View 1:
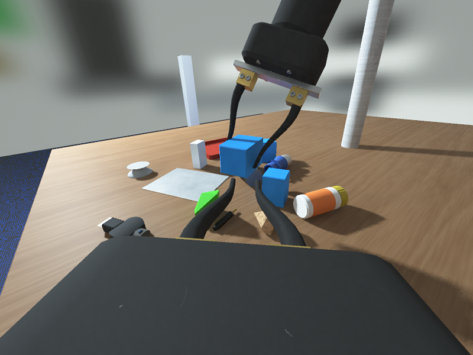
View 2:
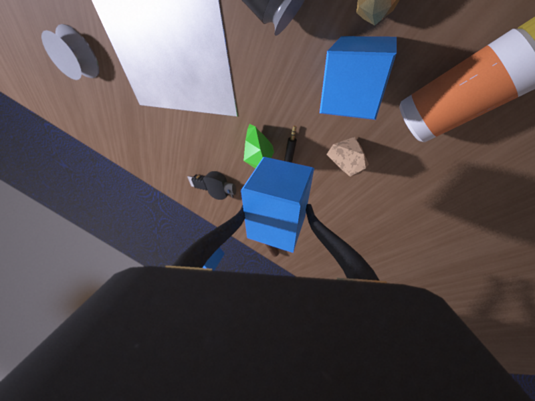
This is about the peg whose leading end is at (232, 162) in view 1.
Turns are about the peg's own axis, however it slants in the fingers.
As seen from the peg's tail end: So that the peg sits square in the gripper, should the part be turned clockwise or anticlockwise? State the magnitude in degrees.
17° anticlockwise
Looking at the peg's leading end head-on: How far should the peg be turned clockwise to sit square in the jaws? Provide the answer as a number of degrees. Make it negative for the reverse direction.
+17
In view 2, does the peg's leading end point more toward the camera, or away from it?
Away
